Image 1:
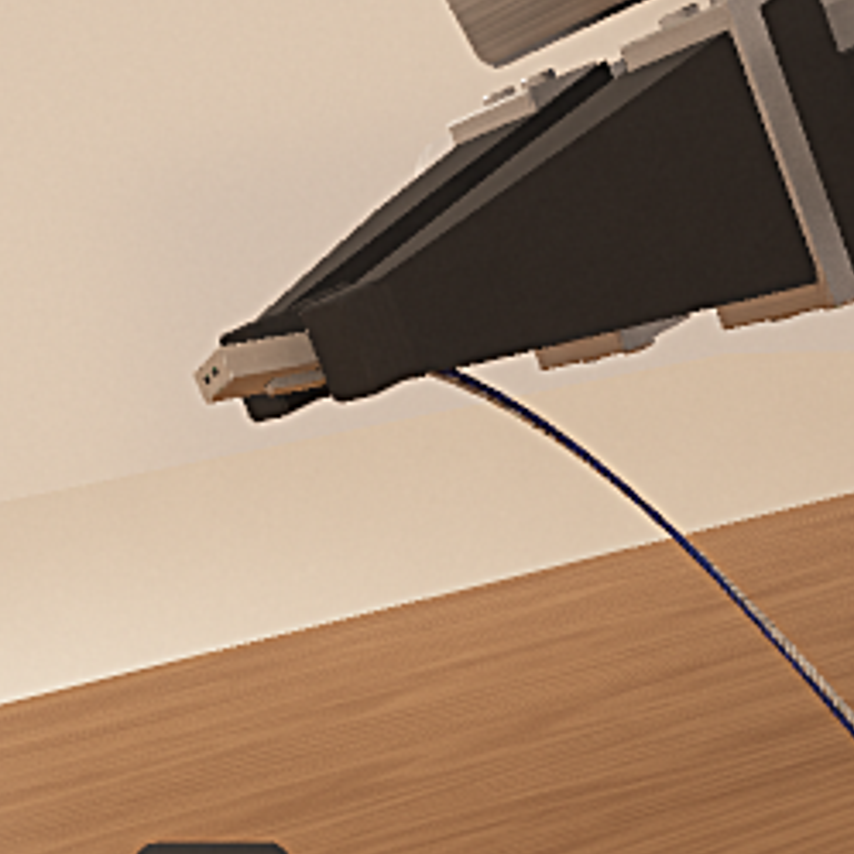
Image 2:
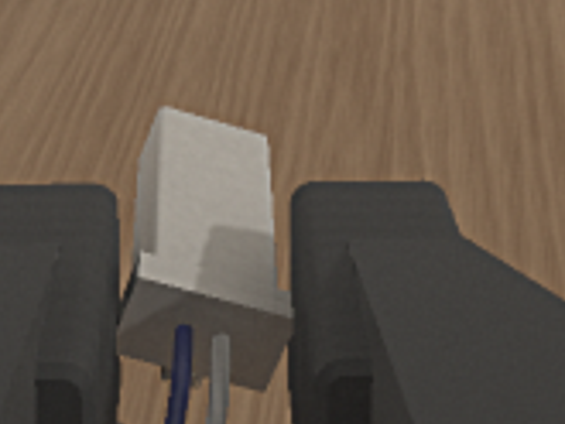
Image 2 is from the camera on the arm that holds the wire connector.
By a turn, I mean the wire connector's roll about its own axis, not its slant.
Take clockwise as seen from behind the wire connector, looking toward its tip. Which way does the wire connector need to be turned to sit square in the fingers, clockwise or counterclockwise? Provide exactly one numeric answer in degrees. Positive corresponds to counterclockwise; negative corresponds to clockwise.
+19

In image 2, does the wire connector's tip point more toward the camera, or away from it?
Away

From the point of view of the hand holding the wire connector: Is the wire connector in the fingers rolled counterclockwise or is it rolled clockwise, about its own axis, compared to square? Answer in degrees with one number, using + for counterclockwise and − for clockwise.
-19

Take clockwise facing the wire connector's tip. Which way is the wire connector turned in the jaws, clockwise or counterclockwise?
Counterclockwise
